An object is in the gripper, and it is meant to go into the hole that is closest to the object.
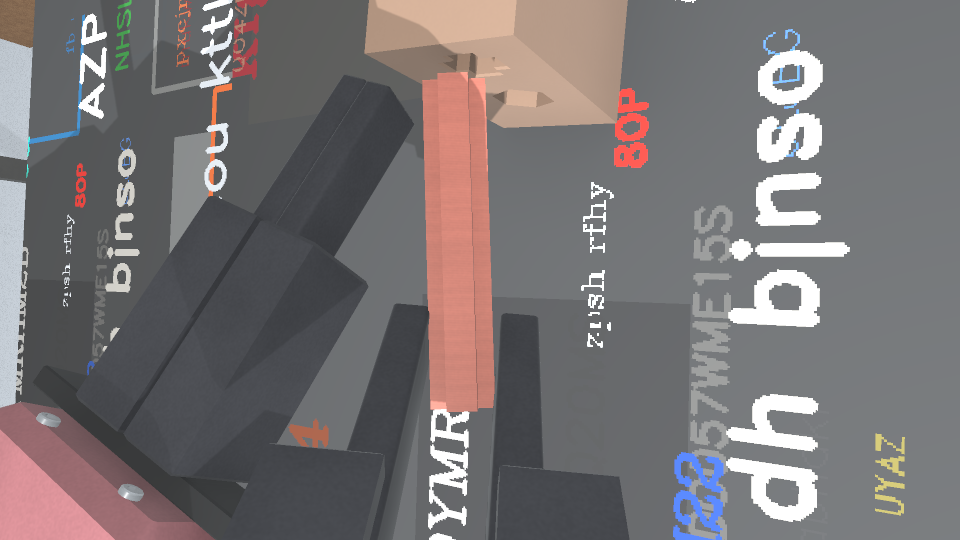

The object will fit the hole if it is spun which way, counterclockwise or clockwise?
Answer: counterclockwise
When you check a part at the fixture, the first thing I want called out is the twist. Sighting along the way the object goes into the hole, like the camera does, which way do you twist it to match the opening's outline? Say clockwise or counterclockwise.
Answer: counterclockwise
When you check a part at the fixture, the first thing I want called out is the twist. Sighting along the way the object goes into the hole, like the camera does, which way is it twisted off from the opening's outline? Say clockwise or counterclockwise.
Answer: clockwise
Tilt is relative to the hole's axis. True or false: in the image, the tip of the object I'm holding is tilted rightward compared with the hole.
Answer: False
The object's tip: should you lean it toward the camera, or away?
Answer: toward
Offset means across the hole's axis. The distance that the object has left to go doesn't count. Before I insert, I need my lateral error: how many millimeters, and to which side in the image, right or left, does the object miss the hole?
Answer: 4.4 mm, left
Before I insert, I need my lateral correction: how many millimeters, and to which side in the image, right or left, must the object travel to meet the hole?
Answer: 4.4 mm, right
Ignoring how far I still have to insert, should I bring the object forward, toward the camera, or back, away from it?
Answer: I should bring it back.
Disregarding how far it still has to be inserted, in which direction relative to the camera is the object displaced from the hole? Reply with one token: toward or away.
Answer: toward
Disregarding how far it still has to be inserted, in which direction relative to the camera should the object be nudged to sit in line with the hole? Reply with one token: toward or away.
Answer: away
